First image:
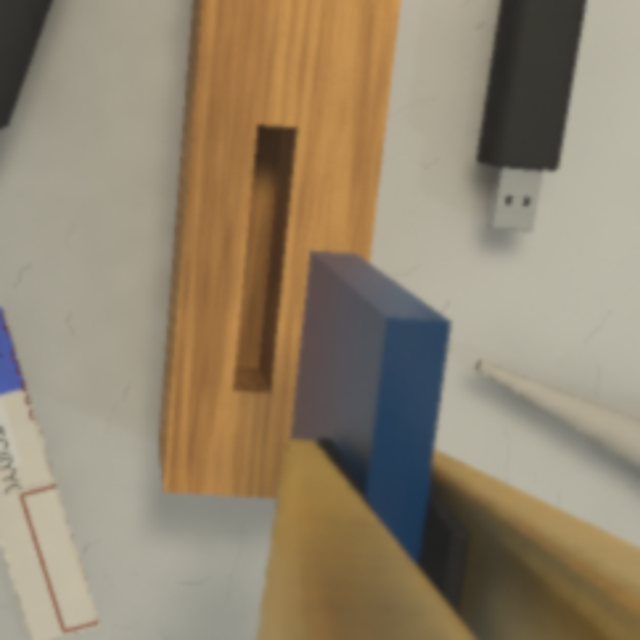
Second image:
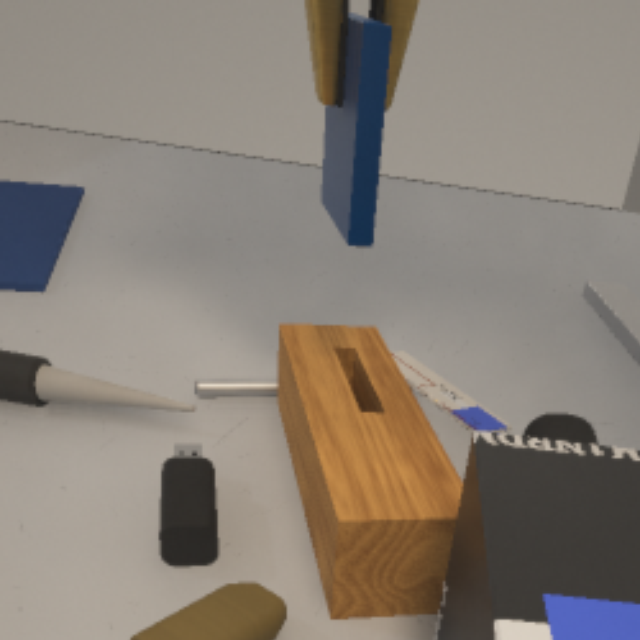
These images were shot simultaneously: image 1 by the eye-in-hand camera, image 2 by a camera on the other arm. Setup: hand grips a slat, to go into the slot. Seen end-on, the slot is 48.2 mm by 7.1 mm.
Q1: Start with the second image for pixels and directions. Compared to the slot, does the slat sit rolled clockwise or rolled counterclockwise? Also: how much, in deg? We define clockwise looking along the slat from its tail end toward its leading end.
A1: 0°
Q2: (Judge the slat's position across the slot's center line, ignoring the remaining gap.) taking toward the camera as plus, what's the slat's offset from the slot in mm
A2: -14.8 mm
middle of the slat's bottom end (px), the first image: (315, 411)
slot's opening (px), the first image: (264, 262)
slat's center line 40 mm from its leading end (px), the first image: (375, 512)
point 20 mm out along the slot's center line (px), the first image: (280, 281)
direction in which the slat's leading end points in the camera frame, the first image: [-0.03, -0.22, 0.97]
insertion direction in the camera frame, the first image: [-0.03, -0.22, 0.97]
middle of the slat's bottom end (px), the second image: (344, 223)
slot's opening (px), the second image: (357, 377)
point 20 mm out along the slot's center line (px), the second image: (363, 311)
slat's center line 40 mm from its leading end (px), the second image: (356, 54)
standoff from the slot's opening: 39.3 mm
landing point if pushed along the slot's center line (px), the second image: (335, 357)
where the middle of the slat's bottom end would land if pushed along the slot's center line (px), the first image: (278, 350)
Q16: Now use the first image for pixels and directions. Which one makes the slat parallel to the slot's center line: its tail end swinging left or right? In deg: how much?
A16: 0°
